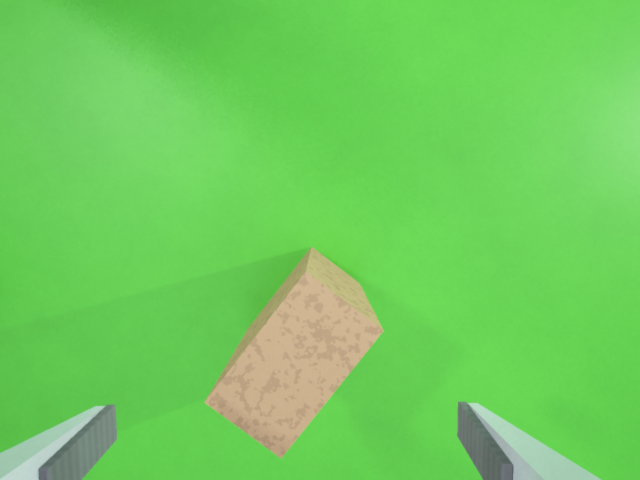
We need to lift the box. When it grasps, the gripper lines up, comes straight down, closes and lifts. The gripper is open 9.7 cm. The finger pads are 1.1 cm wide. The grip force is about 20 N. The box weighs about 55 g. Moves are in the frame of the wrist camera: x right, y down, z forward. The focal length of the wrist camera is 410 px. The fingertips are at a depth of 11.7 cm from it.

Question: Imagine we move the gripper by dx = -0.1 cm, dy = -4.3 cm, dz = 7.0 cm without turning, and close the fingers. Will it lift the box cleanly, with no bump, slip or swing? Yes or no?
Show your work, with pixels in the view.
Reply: Open fingertips: [191, 259] and [403, 258]
Their height above the table: 5.8 cm
Way in: clear.
The fingers overlap it by 3.6 cm from their tips.
They meet a corner or a slope.
That's too steep for friction to hold.
Answer: No
